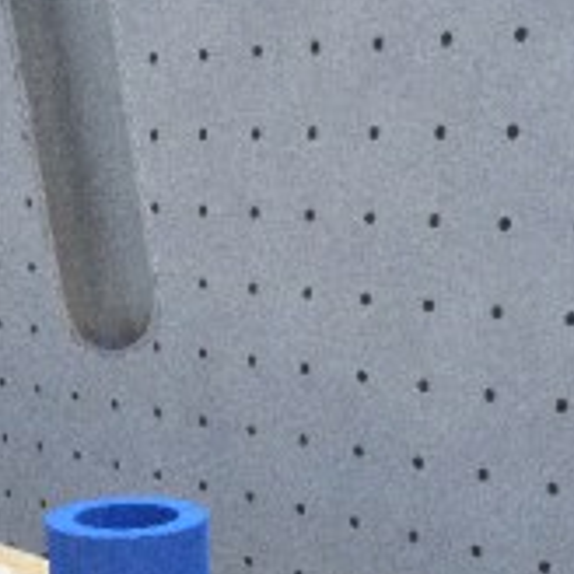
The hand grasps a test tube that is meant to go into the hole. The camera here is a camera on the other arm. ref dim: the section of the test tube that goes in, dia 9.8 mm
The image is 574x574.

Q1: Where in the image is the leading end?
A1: (119, 357)
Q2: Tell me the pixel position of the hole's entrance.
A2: (126, 515)
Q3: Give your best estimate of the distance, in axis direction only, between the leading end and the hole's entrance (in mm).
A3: 15.6
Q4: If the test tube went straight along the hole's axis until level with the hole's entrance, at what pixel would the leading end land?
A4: (127, 515)
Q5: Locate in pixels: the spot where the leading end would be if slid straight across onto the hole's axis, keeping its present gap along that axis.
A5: (118, 357)
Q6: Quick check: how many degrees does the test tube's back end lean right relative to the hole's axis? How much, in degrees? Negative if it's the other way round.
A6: -7
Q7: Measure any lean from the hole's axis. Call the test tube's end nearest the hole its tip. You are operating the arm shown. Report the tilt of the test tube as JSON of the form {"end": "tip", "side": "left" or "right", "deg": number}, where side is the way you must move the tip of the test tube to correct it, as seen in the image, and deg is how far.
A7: {"end": "tip", "side": "left", "deg": 7}
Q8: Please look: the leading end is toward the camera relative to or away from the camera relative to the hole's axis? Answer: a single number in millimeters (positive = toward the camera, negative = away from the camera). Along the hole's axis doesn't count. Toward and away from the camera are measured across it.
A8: 0.0
